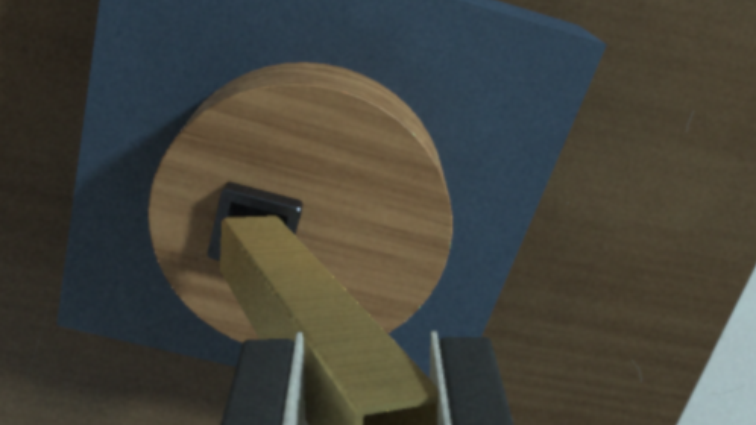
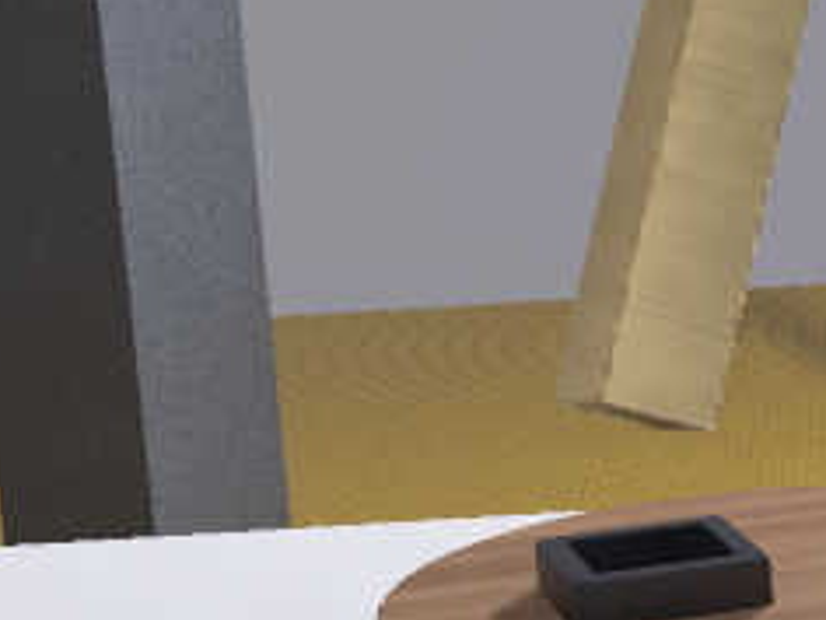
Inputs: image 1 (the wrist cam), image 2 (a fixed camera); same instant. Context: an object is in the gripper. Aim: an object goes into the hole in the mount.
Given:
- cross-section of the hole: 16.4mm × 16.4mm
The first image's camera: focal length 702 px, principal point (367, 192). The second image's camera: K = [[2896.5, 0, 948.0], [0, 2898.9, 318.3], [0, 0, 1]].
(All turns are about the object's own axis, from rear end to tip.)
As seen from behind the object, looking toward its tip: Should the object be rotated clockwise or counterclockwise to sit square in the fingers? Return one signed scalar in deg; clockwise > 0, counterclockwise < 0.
-6
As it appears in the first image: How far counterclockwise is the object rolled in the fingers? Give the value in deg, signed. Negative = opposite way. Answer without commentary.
-6
